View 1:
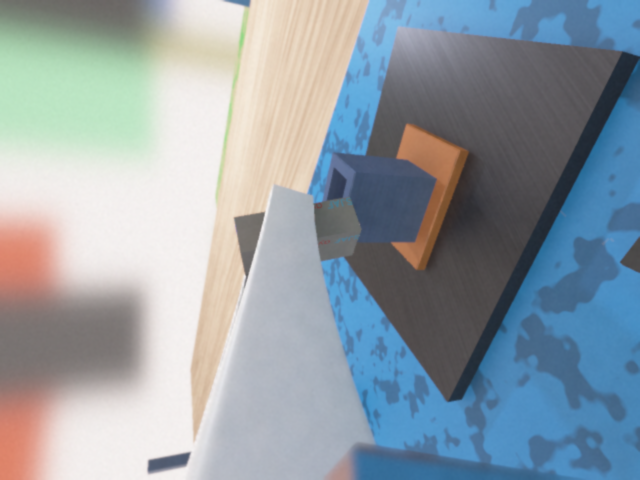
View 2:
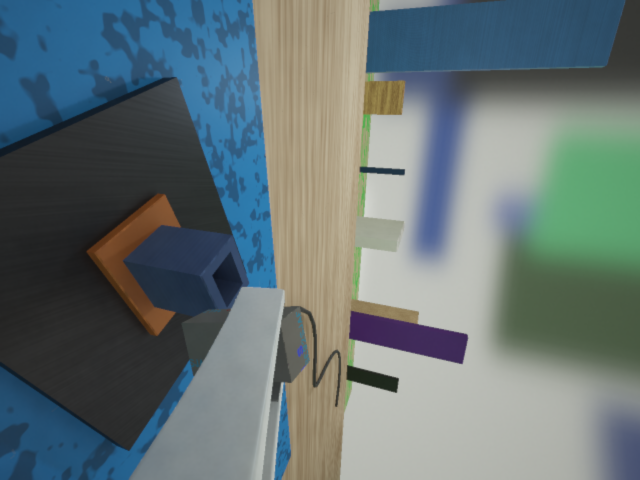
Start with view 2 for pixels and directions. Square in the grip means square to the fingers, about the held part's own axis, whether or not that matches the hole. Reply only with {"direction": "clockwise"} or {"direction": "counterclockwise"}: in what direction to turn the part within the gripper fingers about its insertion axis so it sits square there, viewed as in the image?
{"direction": "counterclockwise"}
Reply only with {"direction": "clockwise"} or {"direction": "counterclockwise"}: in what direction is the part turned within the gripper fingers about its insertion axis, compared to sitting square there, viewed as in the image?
{"direction": "clockwise"}
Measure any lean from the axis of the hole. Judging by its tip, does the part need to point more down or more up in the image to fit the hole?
up
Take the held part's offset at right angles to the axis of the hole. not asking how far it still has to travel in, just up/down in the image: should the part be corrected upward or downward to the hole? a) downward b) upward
b
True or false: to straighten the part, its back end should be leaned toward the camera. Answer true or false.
false
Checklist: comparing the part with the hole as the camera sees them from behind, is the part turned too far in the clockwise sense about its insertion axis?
Yes
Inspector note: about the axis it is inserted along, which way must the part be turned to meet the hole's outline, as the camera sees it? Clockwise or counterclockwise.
counterclockwise
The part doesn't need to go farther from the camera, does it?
Yes, it does.
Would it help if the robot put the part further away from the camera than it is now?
Yes
